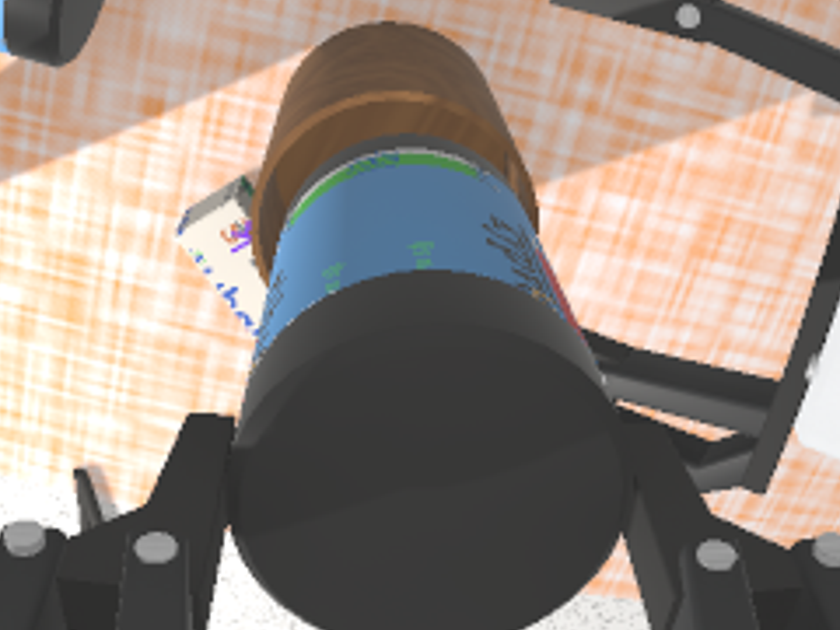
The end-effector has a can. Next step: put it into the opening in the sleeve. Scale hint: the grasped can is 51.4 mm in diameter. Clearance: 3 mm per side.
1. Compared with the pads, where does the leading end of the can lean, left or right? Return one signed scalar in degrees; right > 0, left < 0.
0
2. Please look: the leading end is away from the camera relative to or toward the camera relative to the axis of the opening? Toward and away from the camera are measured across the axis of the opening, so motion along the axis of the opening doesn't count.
Away
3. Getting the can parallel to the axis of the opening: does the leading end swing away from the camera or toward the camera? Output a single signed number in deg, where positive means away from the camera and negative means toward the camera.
-3
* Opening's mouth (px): (394, 232)
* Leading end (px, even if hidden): (405, 252)
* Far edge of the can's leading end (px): (412, 354)
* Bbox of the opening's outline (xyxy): [258, 101, 529, 349]
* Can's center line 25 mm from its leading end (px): (410, 302)
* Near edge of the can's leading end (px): (397, 141)
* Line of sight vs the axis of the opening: 24°
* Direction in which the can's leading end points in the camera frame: [0.04, -0.28, 0.96]
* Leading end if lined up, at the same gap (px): (395, 243)
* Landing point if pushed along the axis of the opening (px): (404, 241)
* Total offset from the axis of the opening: 3.0 mm
